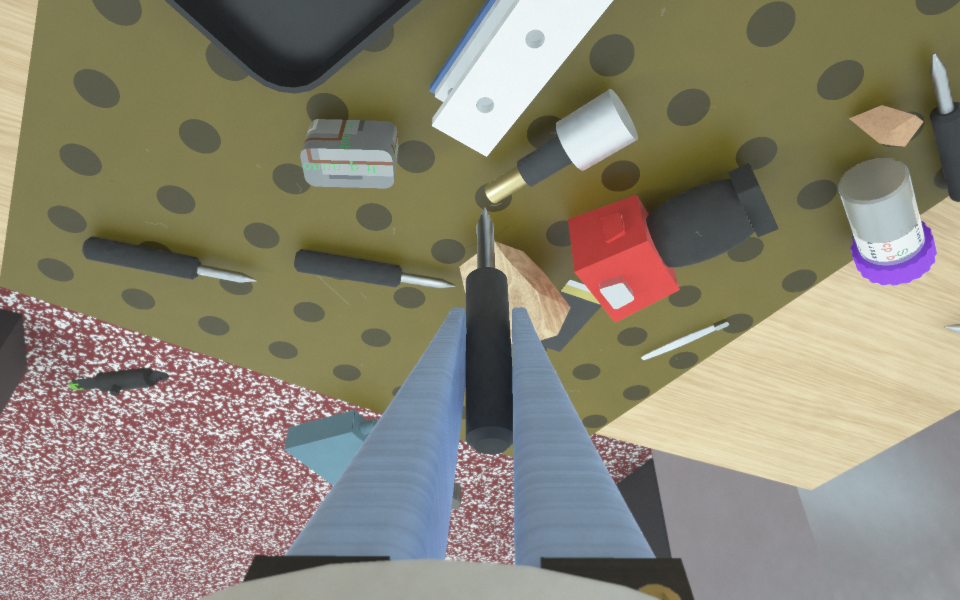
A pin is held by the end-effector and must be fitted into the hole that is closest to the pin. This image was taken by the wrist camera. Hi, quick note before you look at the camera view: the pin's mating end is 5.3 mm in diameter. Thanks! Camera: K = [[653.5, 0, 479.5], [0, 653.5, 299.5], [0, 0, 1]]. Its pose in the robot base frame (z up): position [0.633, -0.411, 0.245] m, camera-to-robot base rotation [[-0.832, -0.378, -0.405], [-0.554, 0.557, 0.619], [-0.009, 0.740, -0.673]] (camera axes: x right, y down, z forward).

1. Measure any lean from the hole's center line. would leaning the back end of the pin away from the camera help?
no
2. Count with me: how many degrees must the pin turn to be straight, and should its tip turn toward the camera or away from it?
2 degrees, away from the camera.
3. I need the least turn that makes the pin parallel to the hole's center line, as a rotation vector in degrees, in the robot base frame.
[1, 2, 0]
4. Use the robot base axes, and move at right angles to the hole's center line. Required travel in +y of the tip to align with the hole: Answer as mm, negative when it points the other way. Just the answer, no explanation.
-3.6
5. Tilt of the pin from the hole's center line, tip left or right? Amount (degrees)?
1° left
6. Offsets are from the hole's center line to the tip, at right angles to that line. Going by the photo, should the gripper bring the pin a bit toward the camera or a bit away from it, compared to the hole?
A bit toward the camera, 4.4 mm.
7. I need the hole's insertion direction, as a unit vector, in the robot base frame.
[0.00, 0.00, -1.00]
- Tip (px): (484, 208)
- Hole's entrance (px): (485, 105)
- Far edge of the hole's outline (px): (485, 113)
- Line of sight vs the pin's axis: 41°
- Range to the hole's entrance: 25.1 cm
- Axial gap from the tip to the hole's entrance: 53.5 mm
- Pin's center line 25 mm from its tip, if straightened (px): (484, 263)
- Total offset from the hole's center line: 4.4 mm
